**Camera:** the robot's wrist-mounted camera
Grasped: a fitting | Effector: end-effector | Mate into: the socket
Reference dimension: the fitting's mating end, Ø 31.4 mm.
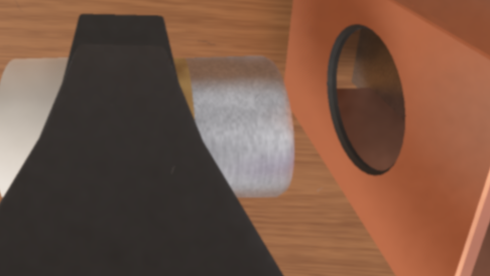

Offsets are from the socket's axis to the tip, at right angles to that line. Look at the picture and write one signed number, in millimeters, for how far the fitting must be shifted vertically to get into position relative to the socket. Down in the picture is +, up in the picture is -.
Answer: -5.6 mm

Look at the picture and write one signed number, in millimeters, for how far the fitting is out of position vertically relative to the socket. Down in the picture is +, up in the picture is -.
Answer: +5.6 mm

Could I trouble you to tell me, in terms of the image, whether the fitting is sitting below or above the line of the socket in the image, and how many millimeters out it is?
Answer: Below, 5.6 mm

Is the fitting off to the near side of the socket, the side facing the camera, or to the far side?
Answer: near

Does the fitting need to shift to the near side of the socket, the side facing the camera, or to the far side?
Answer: far

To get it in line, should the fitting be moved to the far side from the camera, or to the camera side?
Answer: To the far side from the camera, 7.1 mm.
